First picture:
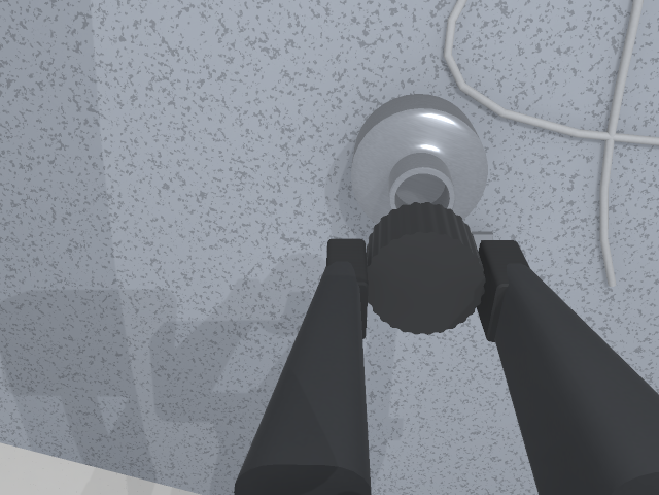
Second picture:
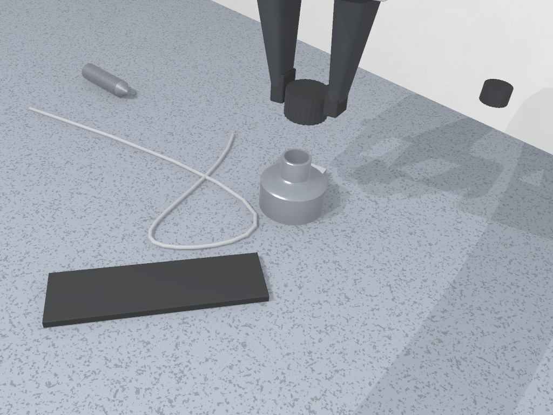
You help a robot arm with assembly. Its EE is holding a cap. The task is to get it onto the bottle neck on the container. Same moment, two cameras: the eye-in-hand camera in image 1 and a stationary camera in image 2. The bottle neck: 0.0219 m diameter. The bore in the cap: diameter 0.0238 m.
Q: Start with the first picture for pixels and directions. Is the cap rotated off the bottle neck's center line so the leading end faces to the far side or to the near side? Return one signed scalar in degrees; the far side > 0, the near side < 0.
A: 1
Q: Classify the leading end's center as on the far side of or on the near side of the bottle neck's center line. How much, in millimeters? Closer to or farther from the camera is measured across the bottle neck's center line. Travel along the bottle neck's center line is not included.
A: Far side, 0.1 mm
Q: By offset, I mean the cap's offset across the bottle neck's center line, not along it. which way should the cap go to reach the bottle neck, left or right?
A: right
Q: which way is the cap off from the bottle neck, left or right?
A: left
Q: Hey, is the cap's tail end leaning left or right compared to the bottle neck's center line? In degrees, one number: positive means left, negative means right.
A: 0
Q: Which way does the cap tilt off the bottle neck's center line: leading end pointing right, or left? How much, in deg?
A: 0°
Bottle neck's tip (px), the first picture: x=422, y=199
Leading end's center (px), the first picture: x=420, y=251
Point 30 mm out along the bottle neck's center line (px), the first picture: x=428, y=241
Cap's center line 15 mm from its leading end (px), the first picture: x=423, y=279
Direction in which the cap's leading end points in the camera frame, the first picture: [0.10, -0.45, 0.89]
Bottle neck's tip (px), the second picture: x=296, y=156
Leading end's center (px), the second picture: x=305, y=113
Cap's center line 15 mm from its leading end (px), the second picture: x=307, y=93
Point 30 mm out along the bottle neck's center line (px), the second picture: x=300, y=119
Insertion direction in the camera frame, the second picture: [-0.07, 0.77, 0.63]
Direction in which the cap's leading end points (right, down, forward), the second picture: [-0.07, 0.76, 0.65]
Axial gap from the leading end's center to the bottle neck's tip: 35.2 mm
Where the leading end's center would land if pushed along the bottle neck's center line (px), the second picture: x=300, y=157
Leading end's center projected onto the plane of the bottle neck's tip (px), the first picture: x=414, y=200
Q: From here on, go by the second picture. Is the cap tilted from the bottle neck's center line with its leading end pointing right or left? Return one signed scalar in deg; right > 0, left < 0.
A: 0
